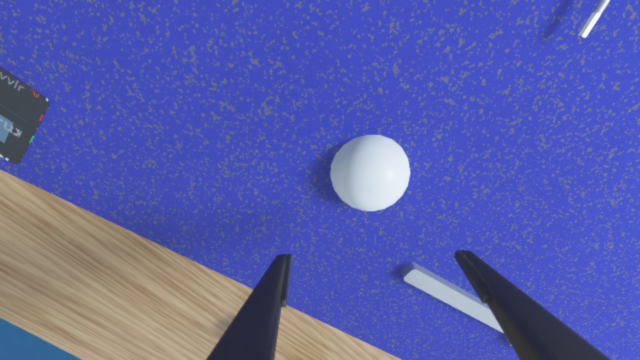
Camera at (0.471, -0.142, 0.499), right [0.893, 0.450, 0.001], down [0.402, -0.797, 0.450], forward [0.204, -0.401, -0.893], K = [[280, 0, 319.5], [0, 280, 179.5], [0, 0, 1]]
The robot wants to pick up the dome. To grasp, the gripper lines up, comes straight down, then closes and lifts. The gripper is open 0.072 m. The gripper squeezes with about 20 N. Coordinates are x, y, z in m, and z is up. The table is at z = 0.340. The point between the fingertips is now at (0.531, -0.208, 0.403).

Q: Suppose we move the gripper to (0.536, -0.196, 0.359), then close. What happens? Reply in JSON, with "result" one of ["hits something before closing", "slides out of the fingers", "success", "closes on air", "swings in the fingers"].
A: {"result": "slides out of the fingers"}

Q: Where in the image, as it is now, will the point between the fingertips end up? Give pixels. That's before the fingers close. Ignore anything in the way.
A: (378, 189)
